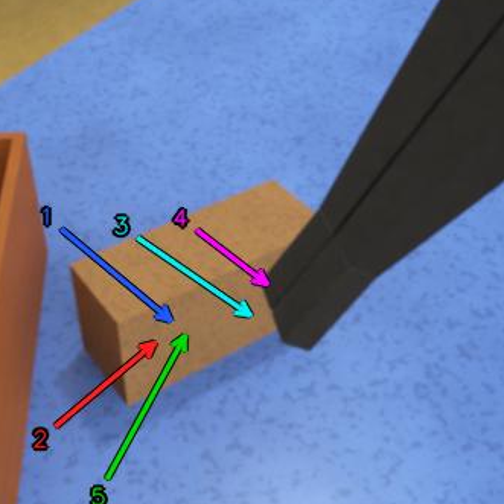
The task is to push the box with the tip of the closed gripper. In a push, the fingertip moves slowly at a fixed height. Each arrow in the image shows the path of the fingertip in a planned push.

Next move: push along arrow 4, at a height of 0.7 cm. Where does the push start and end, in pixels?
From (197, 231) to (266, 283)

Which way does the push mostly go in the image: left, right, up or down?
right

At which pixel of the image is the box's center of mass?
(203, 287)

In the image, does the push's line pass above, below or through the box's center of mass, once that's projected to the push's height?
Above it

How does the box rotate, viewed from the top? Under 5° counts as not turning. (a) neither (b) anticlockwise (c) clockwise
c
